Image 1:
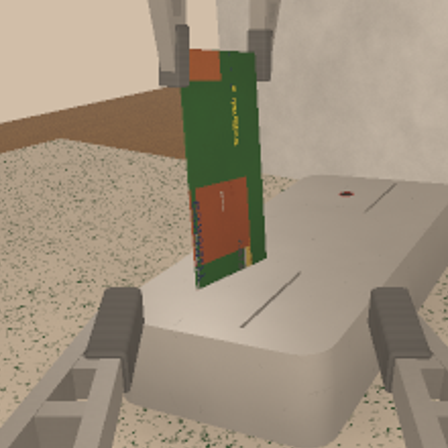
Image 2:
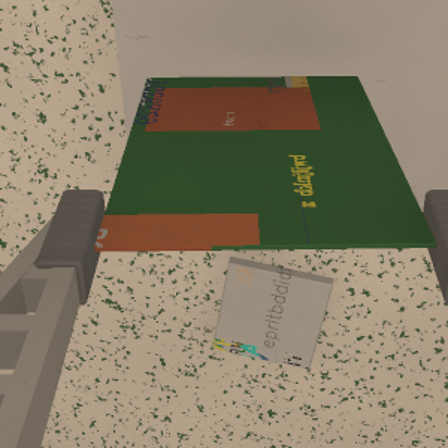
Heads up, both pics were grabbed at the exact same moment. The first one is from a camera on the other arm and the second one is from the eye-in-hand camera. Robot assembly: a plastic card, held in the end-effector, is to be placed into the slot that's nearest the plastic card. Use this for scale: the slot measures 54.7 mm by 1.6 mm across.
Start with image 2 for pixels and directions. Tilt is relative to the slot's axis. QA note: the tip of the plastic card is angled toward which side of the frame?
Left

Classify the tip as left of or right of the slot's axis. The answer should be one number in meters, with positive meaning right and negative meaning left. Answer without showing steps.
-0.0051

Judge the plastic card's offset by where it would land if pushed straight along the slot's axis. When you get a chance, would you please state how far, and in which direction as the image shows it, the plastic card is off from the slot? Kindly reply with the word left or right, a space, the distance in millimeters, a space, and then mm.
left 5.1 mm

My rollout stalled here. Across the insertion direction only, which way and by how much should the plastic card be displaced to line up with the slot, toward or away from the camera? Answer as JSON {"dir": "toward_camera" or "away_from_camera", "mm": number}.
{"dir": "away_from_camera", "mm": 16.2}

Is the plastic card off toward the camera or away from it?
toward

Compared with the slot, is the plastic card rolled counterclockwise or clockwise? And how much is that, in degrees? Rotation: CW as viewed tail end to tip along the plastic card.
clockwise, 1°

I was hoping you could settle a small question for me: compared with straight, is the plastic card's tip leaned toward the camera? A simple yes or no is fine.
No
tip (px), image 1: (234, 273)
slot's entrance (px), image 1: (273, 297)
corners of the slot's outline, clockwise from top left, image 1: (240, 326), (299, 271), (302, 272), (244, 327)
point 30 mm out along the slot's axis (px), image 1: (270, 226)
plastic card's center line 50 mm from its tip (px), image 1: (225, 147)
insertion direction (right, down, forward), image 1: [0.06, 0.92, 0.38]
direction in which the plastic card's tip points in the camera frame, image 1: [0.06, 0.97, 0.22]
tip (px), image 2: (252, 78)
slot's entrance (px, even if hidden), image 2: (259, 123)
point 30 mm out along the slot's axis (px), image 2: (244, 177)
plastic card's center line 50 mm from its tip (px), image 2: (259, 156)
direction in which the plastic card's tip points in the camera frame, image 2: [-0.02, -0.41, 0.91]
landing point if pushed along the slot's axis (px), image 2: (256, 66)
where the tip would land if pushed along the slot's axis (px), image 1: (235, 291)

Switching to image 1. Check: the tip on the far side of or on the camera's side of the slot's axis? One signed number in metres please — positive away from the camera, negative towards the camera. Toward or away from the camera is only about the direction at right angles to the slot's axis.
0.0078
